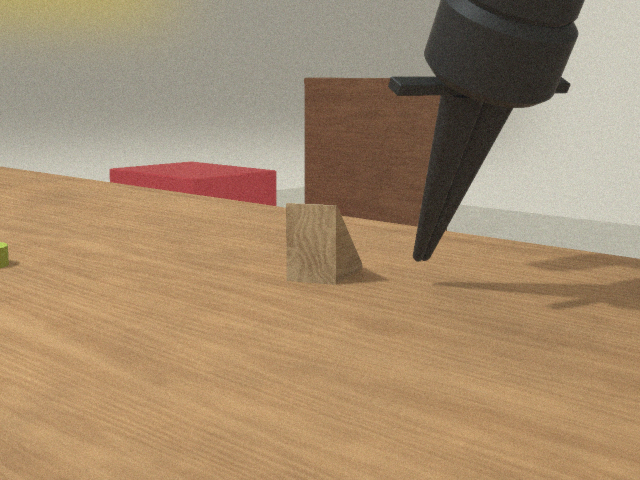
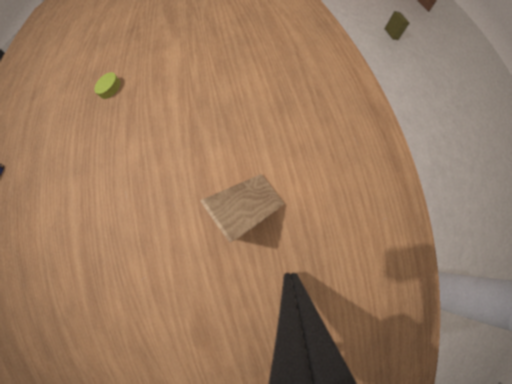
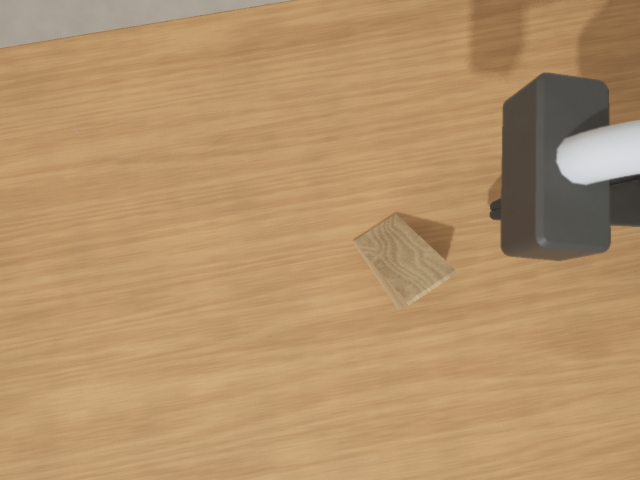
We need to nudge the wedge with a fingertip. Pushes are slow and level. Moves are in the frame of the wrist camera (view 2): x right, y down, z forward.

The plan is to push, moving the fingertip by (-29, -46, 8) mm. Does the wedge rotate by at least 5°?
Yes

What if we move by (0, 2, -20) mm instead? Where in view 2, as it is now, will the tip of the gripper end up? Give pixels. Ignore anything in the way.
(294, 288)
